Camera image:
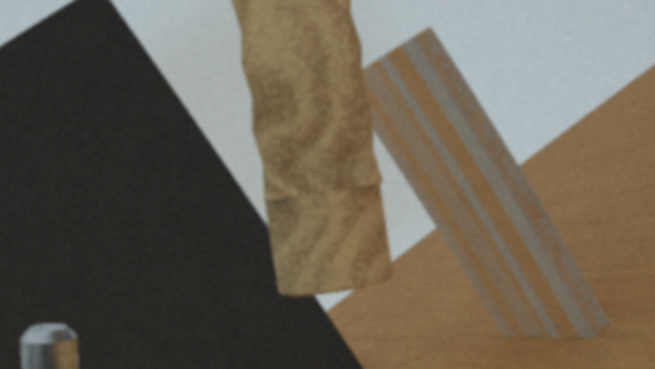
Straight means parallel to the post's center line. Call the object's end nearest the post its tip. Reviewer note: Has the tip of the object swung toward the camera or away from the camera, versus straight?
The tip has swung 4.2° toward the camera.
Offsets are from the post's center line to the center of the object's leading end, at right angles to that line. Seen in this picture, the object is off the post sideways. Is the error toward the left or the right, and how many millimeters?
Toward the right, 27.6 mm
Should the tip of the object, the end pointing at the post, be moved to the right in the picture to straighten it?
No
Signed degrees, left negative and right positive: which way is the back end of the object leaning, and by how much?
-8.8°
